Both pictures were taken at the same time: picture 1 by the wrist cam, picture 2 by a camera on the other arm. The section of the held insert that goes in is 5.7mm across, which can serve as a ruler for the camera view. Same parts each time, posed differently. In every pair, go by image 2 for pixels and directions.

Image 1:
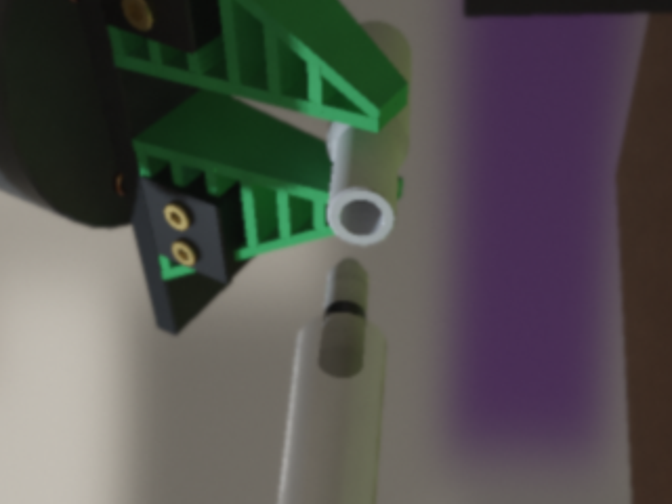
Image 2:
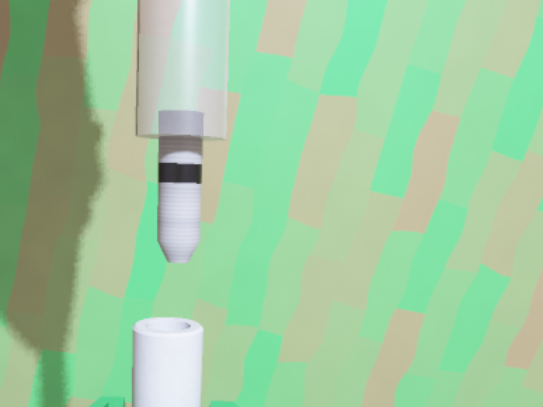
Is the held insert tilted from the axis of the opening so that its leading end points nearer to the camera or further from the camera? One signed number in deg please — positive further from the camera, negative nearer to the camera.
0
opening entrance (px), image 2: [167, 324]
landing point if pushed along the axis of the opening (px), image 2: [176, 327]
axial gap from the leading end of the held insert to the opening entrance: 9.2 mm

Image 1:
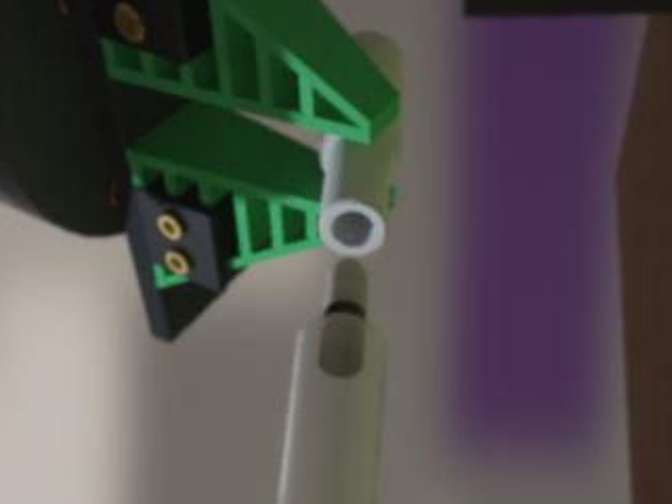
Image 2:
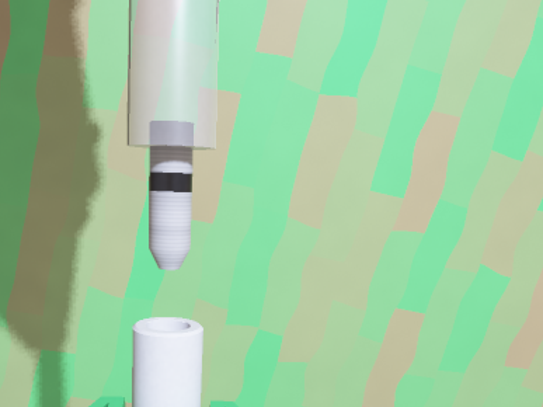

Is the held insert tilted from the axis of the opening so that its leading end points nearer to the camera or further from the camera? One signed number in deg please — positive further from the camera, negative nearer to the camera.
0
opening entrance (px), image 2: [167, 324]
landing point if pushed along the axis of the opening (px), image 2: [167, 324]
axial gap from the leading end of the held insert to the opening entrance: 8.0 mm

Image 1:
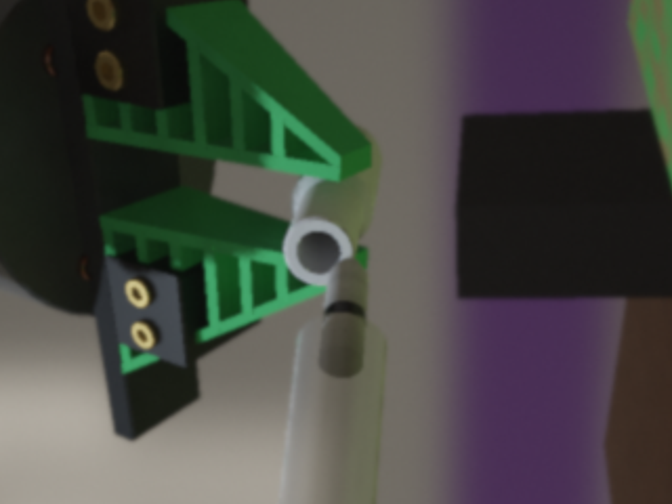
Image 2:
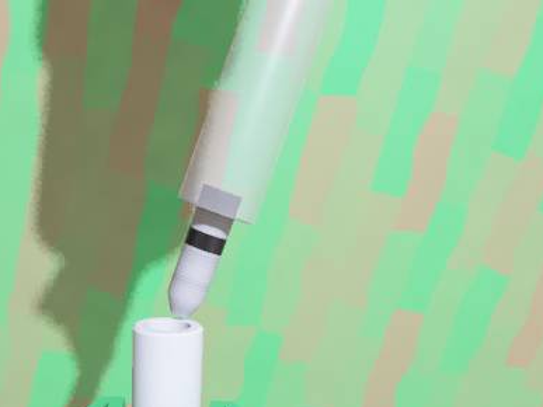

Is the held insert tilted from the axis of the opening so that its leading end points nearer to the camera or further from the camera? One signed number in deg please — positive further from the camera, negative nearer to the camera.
0
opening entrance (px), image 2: [167, 324]
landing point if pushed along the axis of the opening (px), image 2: [179, 317]
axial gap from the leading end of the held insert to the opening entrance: 0.6 mm

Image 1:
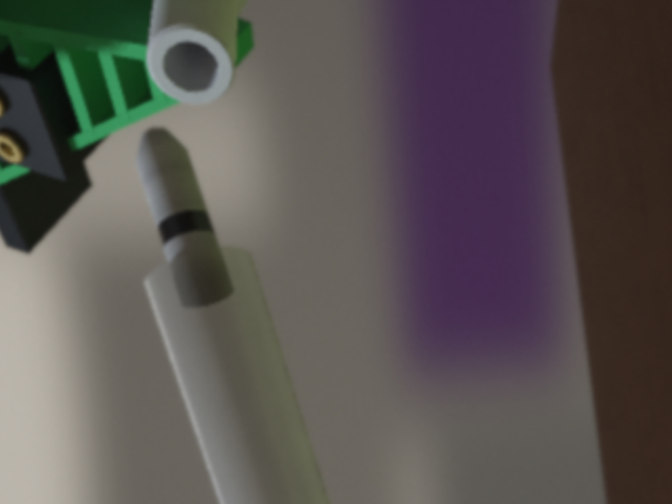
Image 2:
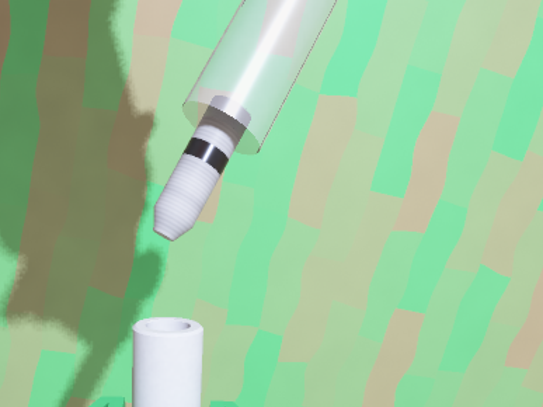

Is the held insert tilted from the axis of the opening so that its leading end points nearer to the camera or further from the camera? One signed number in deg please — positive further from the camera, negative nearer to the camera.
-15
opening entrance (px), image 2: [167, 324]
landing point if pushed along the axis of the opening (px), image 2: [161, 330]
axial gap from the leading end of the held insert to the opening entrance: 12.7 mm
